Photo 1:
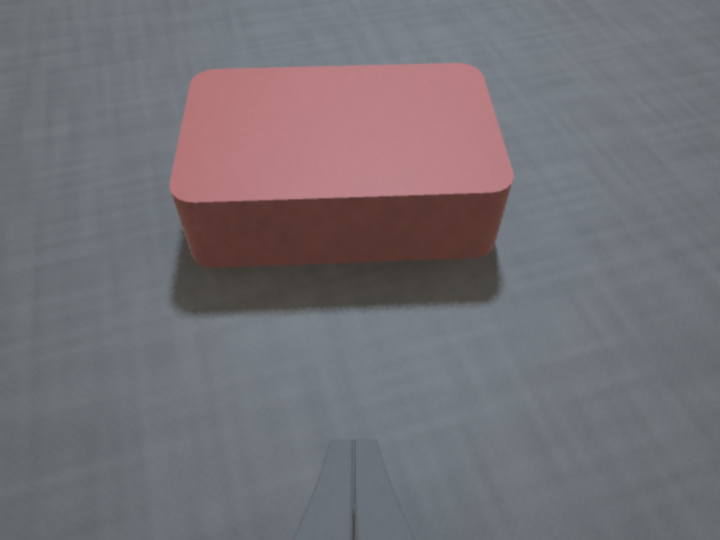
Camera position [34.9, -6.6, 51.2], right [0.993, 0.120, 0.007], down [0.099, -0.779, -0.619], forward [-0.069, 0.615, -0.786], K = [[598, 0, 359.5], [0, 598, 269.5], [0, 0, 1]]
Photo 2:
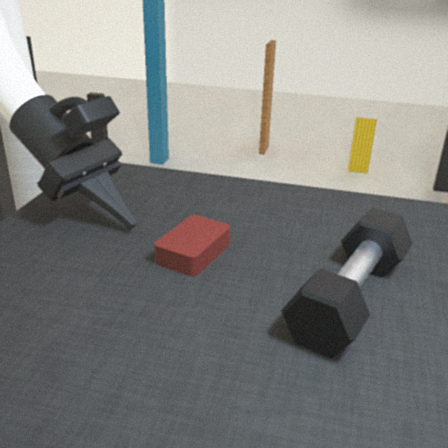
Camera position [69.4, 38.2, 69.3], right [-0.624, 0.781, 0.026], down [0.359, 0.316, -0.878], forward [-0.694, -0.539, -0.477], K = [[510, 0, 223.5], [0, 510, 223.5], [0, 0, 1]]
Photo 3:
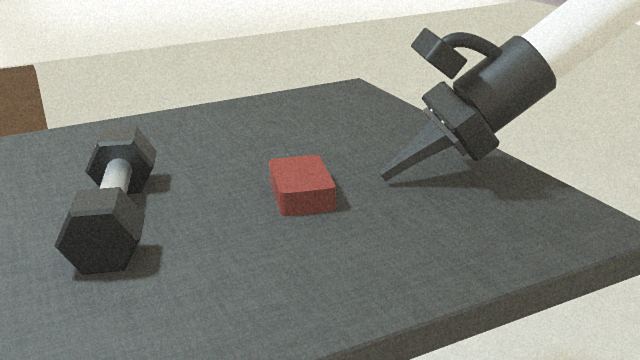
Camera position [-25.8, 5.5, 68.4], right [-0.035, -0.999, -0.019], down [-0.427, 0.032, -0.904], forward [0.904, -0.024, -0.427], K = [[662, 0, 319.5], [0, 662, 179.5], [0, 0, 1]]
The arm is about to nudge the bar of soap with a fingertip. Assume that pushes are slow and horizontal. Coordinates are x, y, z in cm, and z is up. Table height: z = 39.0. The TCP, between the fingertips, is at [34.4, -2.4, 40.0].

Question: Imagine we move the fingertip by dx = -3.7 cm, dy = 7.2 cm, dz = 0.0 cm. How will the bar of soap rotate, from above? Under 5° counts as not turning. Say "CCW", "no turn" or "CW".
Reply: CW

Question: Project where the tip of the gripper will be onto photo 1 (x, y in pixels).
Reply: [252, 182]

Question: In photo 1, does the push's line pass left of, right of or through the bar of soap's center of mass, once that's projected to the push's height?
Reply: Left of it
